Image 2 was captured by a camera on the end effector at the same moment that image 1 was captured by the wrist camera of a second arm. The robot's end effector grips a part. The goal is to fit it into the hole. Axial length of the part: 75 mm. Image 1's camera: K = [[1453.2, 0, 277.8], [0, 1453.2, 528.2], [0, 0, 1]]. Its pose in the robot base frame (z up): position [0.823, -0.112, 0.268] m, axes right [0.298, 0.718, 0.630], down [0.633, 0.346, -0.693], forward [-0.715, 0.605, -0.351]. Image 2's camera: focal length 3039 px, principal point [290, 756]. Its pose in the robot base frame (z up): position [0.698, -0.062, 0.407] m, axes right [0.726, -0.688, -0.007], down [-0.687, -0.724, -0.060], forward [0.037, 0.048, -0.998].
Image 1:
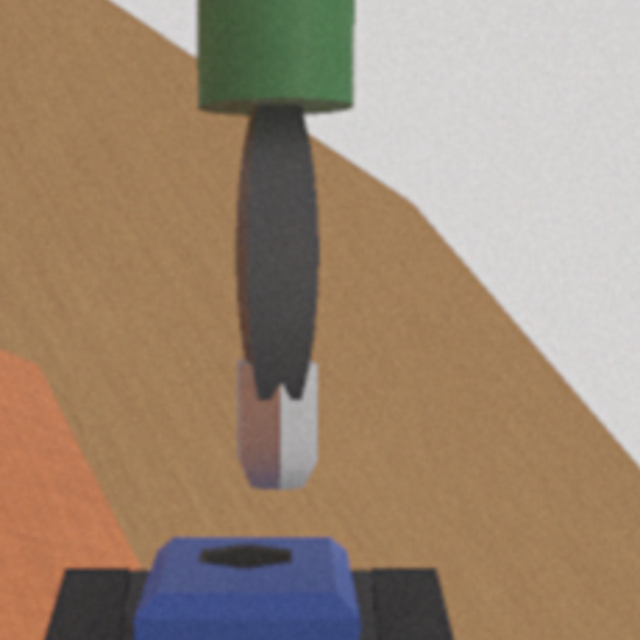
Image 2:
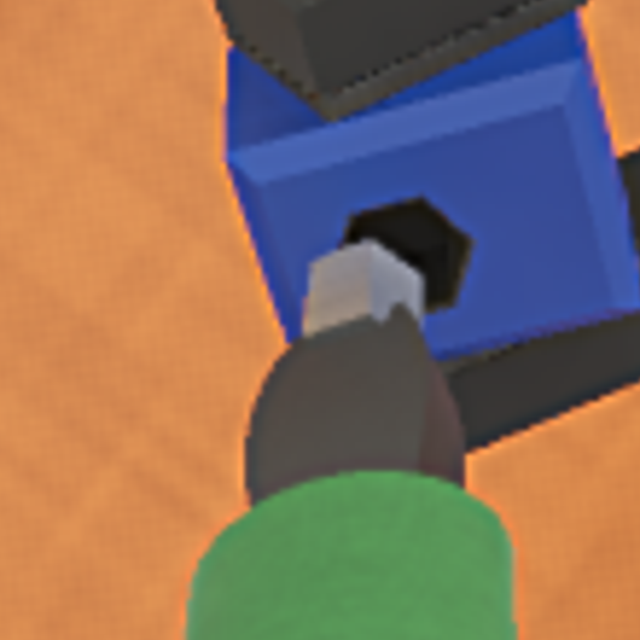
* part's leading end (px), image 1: [276, 485]
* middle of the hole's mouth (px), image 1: [245, 555]
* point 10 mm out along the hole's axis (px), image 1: [245, 444]
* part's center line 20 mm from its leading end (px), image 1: [275, 255]
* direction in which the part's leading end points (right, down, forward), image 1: [0.00, 0.98, 0.19]
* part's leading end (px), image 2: [363, 278]
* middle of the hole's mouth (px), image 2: [402, 261]
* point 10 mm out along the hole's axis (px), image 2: [406, 341]
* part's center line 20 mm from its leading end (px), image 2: [355, 456]
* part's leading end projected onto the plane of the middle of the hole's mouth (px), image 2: [362, 231]
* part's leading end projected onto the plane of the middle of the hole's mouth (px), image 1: [276, 550]
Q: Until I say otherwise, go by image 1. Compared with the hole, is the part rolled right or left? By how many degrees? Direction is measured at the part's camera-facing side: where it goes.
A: 7 deg right
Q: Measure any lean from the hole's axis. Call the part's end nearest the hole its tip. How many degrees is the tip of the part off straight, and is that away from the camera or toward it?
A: 2°, toward the camera
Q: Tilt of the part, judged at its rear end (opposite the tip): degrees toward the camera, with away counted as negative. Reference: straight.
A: -2°
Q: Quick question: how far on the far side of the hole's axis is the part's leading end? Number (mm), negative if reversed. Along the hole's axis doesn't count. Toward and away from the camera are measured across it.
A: 1.8
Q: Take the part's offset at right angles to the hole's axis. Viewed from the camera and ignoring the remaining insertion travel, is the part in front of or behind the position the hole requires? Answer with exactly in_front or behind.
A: behind
